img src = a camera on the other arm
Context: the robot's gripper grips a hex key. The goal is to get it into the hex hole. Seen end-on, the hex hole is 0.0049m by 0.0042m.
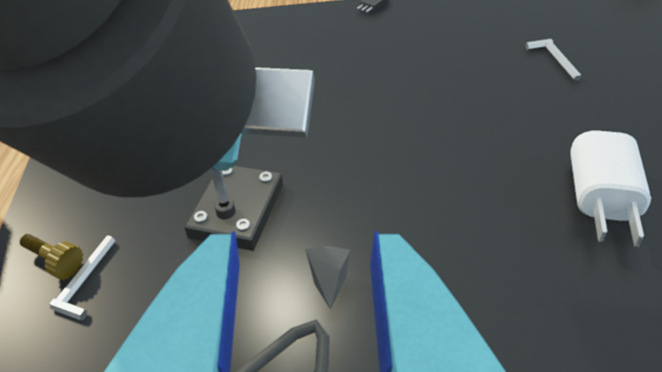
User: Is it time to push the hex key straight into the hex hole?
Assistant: No. Roll the hex key 6° clockwise, as seen from its upper end. Then slide it straight in.
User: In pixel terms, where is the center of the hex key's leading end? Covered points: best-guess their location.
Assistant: (223, 199)
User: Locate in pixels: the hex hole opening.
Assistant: (223, 203)
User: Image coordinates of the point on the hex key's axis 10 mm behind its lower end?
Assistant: (219, 183)
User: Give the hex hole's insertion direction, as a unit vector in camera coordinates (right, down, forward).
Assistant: [0.07, 0.75, 0.66]
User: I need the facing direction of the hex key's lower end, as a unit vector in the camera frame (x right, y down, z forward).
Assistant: [0.08, 0.75, 0.66]
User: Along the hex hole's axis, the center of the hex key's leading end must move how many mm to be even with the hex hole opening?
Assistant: 1.6 mm
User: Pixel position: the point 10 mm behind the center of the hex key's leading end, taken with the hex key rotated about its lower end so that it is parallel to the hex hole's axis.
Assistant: (219, 183)
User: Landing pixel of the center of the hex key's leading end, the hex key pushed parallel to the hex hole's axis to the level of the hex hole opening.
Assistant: (224, 202)
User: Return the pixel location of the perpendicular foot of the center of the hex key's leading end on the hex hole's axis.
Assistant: (223, 200)
